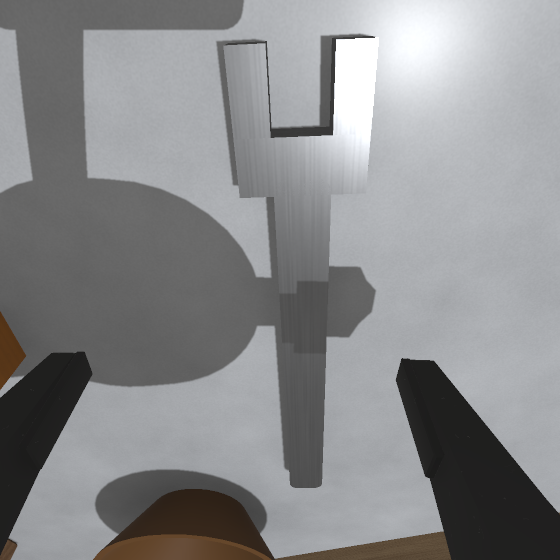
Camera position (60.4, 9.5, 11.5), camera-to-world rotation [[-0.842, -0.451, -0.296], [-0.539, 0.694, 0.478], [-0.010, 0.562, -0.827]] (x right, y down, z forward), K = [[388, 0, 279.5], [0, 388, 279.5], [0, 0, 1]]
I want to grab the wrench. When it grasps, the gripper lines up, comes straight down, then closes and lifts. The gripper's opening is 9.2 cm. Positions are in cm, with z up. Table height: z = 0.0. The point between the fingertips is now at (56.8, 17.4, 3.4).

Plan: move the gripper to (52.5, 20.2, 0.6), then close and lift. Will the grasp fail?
No.

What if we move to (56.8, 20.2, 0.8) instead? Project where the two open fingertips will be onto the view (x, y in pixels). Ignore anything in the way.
(95, 354) and (333, 359)
